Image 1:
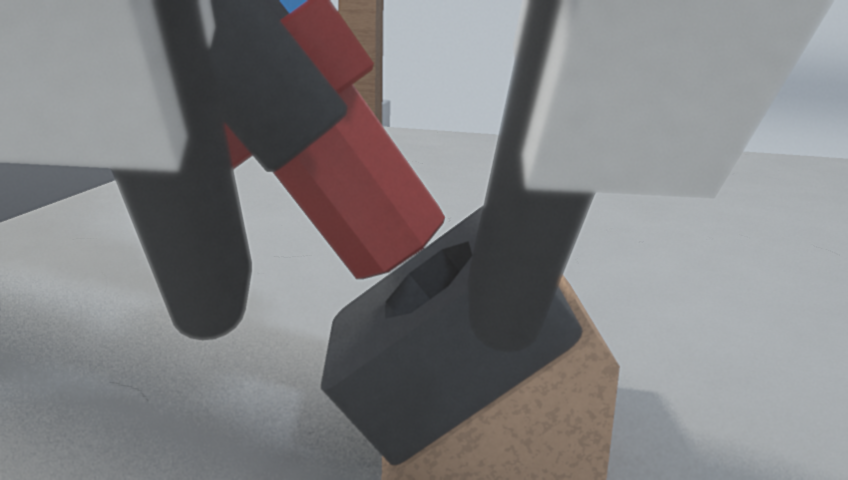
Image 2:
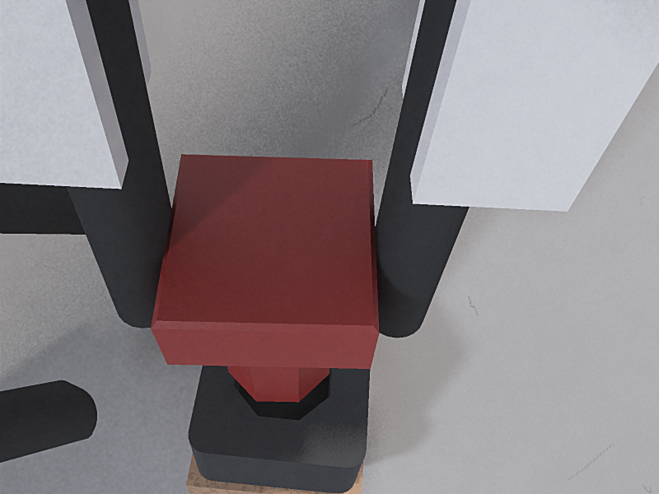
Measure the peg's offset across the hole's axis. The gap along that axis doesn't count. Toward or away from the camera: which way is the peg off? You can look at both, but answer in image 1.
Toward the camera

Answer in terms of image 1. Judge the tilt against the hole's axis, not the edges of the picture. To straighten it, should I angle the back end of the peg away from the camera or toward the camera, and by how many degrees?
Away from the camera, 2 degrees

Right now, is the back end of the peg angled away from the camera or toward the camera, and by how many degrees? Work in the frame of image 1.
Toward the camera, 2 degrees

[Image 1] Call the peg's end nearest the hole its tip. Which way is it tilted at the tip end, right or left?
left

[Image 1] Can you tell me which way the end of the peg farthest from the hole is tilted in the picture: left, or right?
Right

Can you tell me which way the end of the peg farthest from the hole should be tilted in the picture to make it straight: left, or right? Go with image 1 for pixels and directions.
Left
